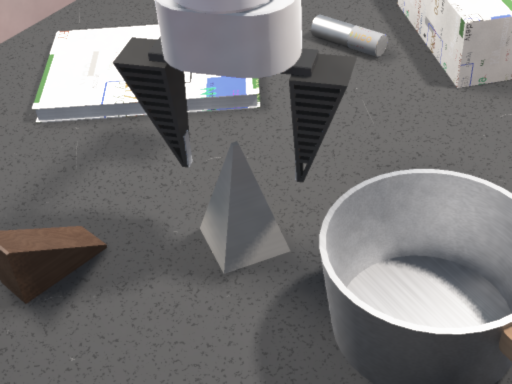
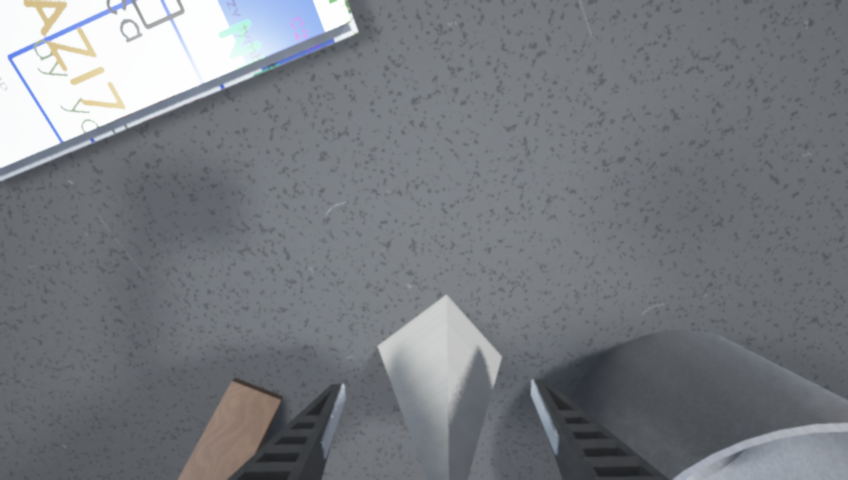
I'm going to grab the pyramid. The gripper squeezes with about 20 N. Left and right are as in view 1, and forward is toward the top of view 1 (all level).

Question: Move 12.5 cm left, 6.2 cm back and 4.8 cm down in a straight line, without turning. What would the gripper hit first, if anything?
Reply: The pyramid
